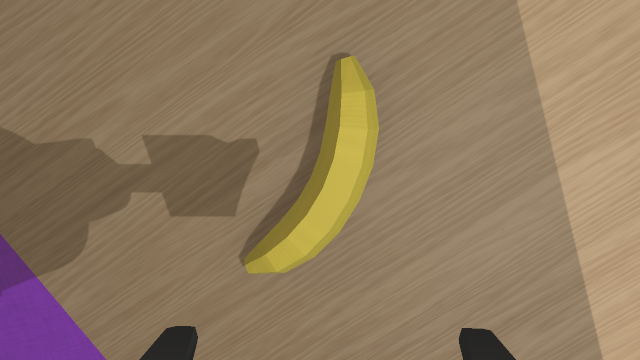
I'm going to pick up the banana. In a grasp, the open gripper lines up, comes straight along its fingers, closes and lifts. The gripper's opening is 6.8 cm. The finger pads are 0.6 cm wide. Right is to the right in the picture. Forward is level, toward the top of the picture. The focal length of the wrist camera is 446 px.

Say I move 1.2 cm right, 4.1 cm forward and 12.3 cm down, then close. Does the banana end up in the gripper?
Yes.
